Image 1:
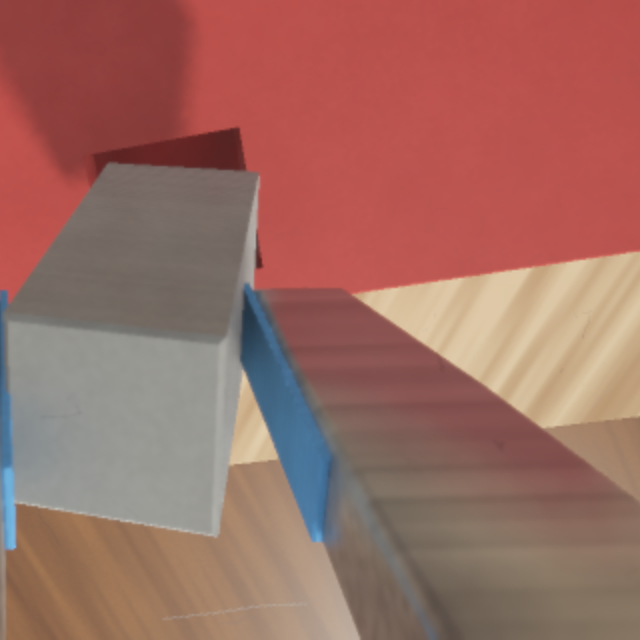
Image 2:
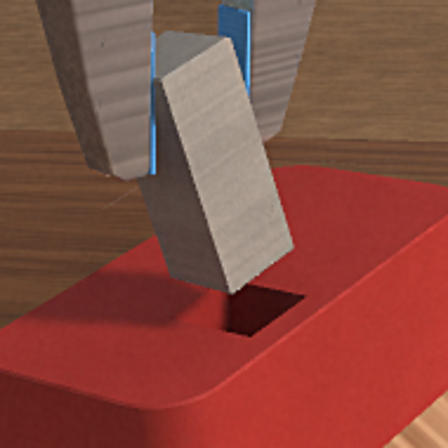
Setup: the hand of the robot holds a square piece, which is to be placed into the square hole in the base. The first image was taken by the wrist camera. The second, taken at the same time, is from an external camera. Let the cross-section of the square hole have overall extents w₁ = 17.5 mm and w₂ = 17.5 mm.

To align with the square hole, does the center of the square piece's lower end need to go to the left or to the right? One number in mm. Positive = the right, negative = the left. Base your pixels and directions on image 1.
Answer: -0.4
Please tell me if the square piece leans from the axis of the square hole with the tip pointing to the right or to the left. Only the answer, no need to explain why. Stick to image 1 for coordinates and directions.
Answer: right
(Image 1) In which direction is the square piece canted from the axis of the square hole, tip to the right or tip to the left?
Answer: right
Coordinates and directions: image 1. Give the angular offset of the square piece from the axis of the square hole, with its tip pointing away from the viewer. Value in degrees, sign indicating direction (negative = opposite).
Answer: 5.6
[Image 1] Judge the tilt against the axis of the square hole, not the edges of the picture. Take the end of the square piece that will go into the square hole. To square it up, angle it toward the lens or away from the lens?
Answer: Toward the lens
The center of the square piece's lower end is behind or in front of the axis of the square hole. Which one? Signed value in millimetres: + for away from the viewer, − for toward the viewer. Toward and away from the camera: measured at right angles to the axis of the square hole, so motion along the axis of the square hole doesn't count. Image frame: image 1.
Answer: -0.5
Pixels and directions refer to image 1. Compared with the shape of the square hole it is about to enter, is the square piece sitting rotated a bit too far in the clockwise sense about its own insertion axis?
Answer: Yes
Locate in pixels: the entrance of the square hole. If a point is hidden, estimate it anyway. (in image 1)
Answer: [173, 212]
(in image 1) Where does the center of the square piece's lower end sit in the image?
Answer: [180, 236]
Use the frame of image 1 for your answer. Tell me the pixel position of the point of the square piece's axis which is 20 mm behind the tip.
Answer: [152, 311]
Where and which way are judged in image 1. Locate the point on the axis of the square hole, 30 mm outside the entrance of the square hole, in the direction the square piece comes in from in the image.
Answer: [192, 346]
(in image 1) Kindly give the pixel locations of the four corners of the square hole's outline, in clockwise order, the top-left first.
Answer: [82, 155], [239, 126], [263, 268], [113, 291]
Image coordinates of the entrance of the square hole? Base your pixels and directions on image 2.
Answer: [238, 307]
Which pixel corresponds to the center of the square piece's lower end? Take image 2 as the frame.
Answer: [232, 264]
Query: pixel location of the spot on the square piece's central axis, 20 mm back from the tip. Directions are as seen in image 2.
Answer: [200, 163]
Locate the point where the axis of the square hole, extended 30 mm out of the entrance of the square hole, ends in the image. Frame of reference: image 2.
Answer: [221, 145]
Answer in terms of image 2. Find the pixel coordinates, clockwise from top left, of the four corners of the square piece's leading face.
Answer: [174, 278], [233, 236], [291, 250], [231, 294]
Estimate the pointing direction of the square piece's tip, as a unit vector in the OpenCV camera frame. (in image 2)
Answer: [0.30, 0.85, 0.44]
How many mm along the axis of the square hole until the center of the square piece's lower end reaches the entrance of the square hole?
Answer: 7.9 mm
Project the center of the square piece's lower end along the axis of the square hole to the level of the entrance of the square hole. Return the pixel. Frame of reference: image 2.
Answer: [236, 305]
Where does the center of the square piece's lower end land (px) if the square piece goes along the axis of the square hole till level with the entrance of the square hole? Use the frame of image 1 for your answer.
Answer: [176, 207]
